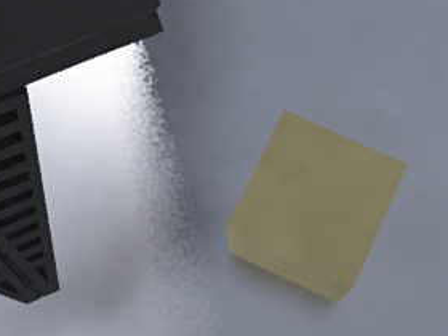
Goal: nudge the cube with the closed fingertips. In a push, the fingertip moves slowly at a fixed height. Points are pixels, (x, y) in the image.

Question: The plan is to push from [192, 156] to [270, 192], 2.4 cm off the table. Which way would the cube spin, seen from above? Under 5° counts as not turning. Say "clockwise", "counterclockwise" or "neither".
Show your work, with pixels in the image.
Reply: In the image, it goes mostly right.
The center of mass is at [311, 212].
The push's line passes through the center of mass.
Pushing right, through the center of mass, slides it with almost no turn.
Answer: neither
